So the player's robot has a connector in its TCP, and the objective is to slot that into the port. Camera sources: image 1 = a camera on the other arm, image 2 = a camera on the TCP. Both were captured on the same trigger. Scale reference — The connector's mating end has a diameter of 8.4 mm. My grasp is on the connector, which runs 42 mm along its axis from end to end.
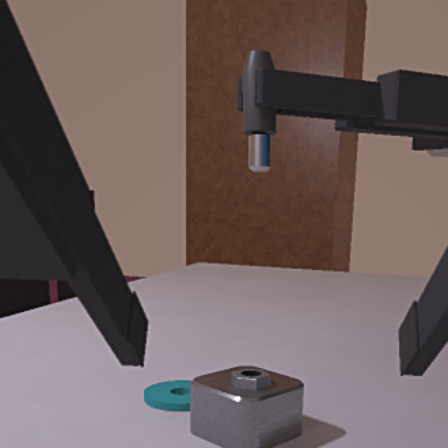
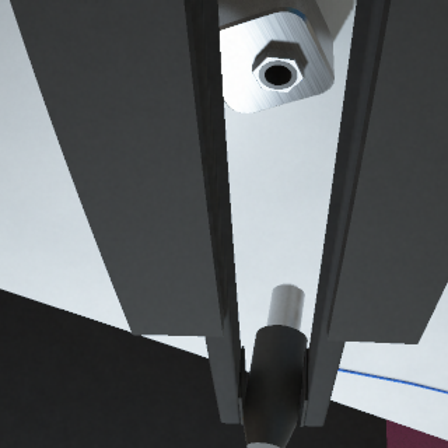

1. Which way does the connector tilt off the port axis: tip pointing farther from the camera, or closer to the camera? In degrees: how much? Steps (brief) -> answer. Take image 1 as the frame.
If it were straight, the connector would be seen about 92° from end-on
It's seen about 98° from end-on
Its back end leans 98 - 92 = 6° farther from the camera, so its tip points closer to the camera
Final answer: Closer, 6 degrees
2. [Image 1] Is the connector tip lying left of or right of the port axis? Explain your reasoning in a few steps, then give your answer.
Tip at [259, 170], port at [251, 373]
Gap along the axis ≈ 83.0 mm
Pushed straight in, it lands at [253, 377]
Its miss has a component of 2.5 px right
Scale that way ≈ 2.36 px/mm
Offset = 2.5 / 2.36 = 1.1 mm
Final answer: Right
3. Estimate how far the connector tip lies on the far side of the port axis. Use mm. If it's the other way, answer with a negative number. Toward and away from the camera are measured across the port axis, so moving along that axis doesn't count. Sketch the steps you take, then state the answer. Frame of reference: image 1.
Image 1: tip at [259, 170], port at [251, 373]
Image 2: tip at [289, 289], port at [278, 75]
Let g be the gap along the axis, d the offset away from image 1's camera, and s the offset to the right in image 1
s ≈ 1.1 mm
In image 1 it looks 78.0 mm out along the axis: 0.96 g + 0.29 d = 78.0
In image 2 it looks 5.1 mm across the axis (right is positive): -0.93 d + 0.37 s = 5.1
Solving: g = 82.8 mm, d = -5.0 mm
Final answer: -5.0
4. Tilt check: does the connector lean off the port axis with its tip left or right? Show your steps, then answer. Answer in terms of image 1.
Tip at [259, 170]
30 mm back along its center line: [259, 88]
If it were straight, that would be at [262, 87]
The difference has a component of 2.6 px left
At about 2.67 px/mm, that's 2.6 / 2.67 = 1.0 mm
Its back end leans asin(1.0 / 30) = 2° that way, so its tip points right
Final answer: Right
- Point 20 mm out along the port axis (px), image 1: [252, 327]
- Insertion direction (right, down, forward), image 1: [-0.04, 0.97, 0.25]
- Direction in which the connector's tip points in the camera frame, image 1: [0.00, 0.99, 0.15]
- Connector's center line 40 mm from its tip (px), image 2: [266, 439]
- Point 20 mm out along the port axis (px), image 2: [276, 115]
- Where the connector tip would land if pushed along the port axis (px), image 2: [293, 78]
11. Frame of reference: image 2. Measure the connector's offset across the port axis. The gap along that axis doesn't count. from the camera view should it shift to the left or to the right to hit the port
to the left
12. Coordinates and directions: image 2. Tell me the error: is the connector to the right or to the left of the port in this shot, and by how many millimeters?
To the right, 5.1 millimeters
